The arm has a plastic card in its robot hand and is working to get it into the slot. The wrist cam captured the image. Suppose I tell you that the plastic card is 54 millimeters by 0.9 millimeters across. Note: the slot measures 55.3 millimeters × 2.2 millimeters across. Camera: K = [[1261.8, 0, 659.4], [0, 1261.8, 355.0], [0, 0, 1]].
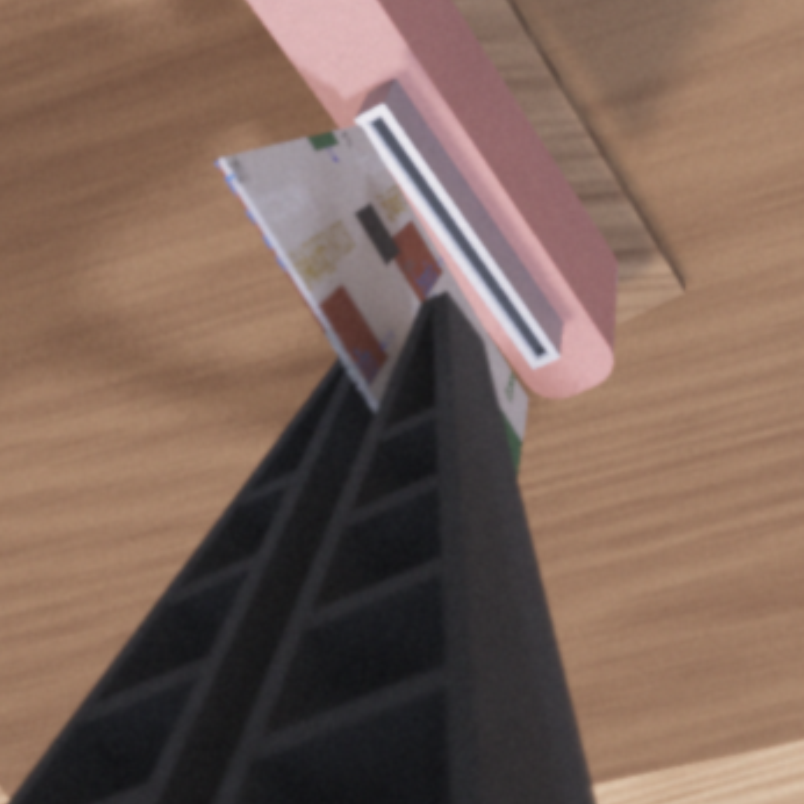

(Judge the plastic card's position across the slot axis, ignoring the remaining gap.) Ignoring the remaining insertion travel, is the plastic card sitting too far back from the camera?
No.

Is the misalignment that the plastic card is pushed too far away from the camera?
No

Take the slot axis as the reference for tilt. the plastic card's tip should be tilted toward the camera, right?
yes

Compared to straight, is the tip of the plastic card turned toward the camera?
No

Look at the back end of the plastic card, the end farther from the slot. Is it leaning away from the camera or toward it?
Toward it

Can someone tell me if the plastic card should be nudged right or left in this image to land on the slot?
It should be nudged right.

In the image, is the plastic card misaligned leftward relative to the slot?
Yes

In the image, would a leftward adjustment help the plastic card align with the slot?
No
